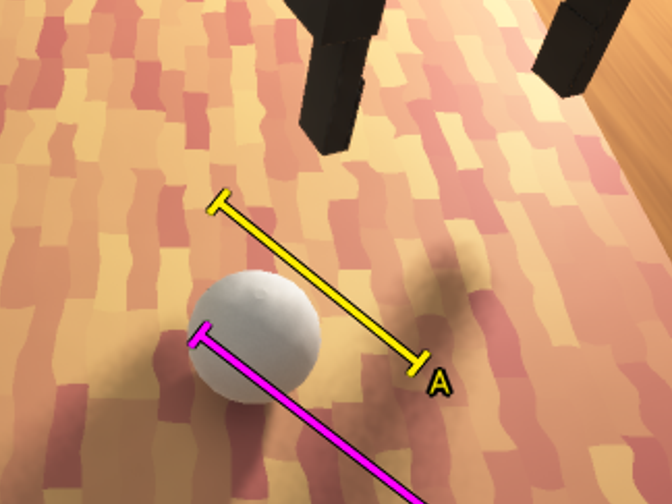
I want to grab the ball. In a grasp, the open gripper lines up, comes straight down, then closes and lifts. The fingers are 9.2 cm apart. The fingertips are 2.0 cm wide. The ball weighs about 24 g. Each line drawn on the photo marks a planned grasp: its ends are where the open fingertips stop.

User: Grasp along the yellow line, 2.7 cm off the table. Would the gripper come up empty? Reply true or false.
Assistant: true
